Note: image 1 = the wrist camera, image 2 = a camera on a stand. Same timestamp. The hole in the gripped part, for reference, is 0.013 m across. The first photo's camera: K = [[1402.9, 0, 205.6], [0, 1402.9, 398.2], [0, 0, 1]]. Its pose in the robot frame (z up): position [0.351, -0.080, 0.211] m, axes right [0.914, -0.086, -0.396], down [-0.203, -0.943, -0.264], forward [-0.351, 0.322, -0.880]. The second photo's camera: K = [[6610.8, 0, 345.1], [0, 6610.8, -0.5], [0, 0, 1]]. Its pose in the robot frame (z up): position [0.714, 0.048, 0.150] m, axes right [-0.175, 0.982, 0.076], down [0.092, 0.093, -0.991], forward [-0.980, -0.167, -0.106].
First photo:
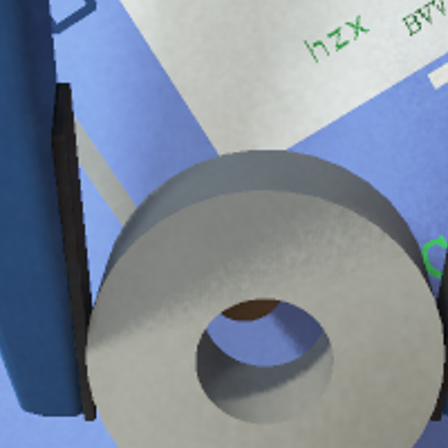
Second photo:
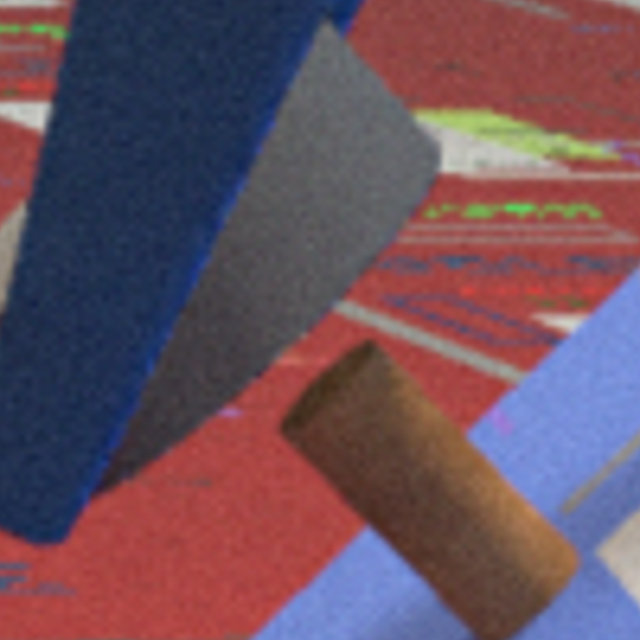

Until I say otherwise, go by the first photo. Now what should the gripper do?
Tilt the gripped part's back end 2° right, pivoting on its leading end. Move the gripped part 2 mm left. Then guide it straight on.
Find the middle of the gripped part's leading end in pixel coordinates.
(265, 308)
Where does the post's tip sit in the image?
(244, 285)
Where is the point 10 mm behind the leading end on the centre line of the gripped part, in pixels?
(264, 348)
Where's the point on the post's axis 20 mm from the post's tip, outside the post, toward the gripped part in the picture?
(249, 363)
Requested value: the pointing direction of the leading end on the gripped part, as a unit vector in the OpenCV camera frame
[0.04, -0.44, 0.90]
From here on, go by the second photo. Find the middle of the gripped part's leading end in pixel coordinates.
(246, 328)
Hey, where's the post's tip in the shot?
(326, 386)
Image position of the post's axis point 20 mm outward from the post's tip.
(111, 163)
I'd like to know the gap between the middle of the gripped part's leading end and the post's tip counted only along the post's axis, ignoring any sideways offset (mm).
7 mm
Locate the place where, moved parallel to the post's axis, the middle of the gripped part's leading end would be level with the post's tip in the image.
(318, 402)
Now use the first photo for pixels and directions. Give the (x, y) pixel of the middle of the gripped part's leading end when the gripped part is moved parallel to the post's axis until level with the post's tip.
(262, 284)
